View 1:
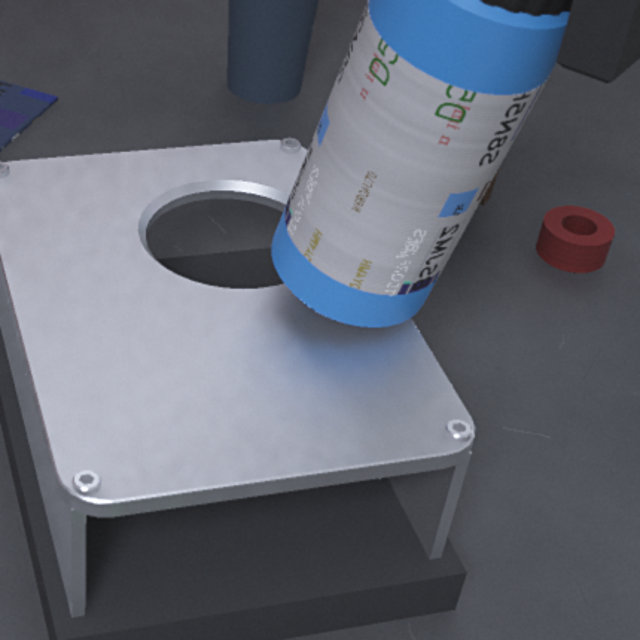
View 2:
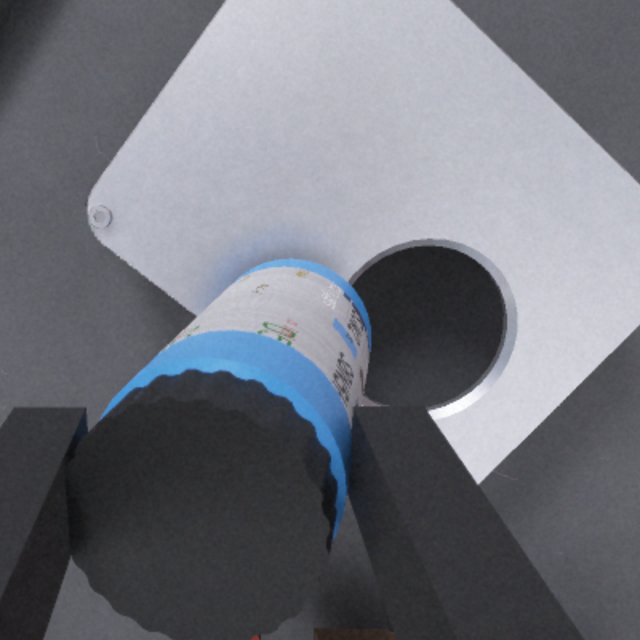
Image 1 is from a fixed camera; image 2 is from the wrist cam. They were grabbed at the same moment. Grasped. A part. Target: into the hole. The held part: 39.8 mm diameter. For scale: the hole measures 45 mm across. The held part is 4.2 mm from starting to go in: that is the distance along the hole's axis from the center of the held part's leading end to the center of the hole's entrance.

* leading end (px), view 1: [347, 272]
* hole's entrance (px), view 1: [233, 231]
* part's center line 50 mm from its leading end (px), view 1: [425, 107]
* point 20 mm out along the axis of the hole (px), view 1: [240, 163]
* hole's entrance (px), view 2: [422, 334]
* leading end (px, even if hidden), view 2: [291, 336]
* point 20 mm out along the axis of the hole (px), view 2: [444, 356]
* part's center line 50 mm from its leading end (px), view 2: [255, 404]
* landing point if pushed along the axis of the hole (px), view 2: [290, 331]
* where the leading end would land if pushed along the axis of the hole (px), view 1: [344, 286]
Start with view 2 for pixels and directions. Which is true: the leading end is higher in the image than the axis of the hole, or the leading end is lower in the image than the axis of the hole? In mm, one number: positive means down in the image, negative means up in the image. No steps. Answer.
-0.7
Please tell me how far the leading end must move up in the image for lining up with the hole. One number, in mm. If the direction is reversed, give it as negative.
-0.7
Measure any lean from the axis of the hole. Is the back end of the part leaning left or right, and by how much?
Left, 13°
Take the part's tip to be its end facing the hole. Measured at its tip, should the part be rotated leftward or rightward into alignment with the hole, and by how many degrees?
Leftward, 13°
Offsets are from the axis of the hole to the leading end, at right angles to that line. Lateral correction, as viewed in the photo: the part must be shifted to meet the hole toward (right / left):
Right
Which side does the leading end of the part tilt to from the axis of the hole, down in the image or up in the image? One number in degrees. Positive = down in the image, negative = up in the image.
0
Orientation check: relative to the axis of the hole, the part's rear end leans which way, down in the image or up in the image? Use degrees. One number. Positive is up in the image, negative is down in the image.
0
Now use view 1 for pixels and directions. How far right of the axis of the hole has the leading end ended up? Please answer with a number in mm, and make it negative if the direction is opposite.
+29.6
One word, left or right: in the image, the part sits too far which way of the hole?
right
